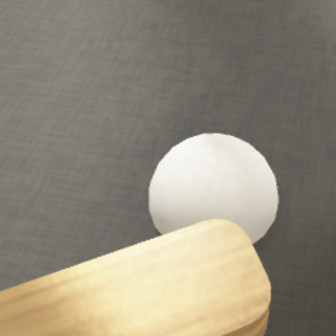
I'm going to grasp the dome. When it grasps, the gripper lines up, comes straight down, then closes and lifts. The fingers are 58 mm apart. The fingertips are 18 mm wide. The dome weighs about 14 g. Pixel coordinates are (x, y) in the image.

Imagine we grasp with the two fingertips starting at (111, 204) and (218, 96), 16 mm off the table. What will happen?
It slips out of the fingers as they lift.
